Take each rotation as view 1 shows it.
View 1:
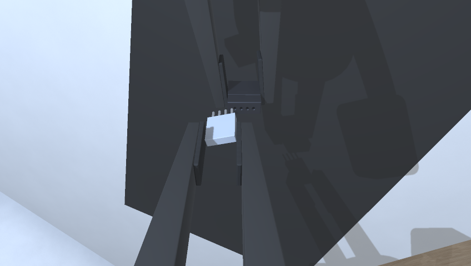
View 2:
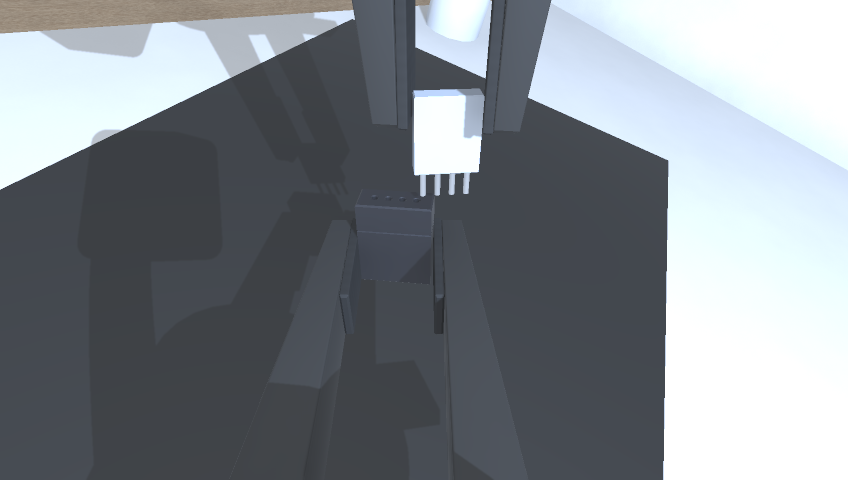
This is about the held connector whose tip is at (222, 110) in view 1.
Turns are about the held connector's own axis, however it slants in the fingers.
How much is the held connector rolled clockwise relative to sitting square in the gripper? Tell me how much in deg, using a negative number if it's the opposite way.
-13
